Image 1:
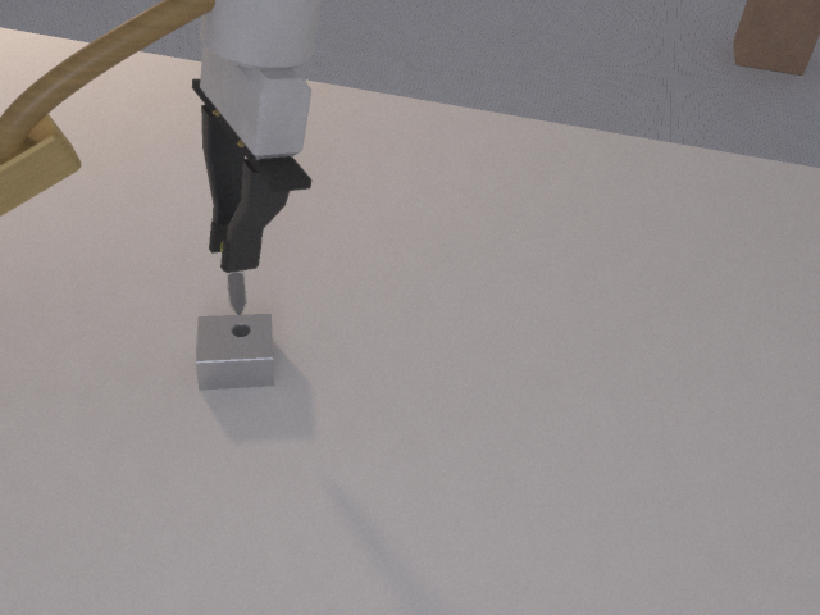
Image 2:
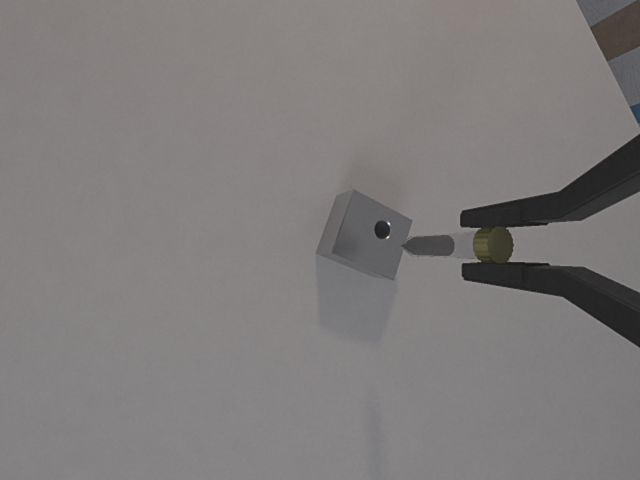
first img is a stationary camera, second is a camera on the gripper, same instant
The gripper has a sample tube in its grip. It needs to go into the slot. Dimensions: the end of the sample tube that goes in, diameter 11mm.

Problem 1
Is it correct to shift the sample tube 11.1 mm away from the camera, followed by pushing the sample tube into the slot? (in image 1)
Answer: Yes. It's already straight, so go ahead.
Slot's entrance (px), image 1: (241, 330)
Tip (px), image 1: (239, 315)
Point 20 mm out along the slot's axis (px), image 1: (239, 307)
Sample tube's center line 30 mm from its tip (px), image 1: (235, 278)
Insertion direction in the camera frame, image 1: [-0.07, 0.74, 0.67]
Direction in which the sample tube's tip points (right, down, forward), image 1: [-0.05, 0.74, 0.67]
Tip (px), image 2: (402, 246)
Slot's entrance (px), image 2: (383, 229)
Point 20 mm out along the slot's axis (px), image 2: (403, 227)
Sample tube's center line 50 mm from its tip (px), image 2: (487, 244)
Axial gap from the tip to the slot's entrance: 23.4 mm
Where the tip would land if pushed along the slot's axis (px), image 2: (377, 246)
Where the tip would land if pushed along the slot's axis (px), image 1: (241, 342)
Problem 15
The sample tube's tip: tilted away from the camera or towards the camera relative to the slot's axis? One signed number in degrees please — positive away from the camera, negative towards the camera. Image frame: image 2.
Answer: 1
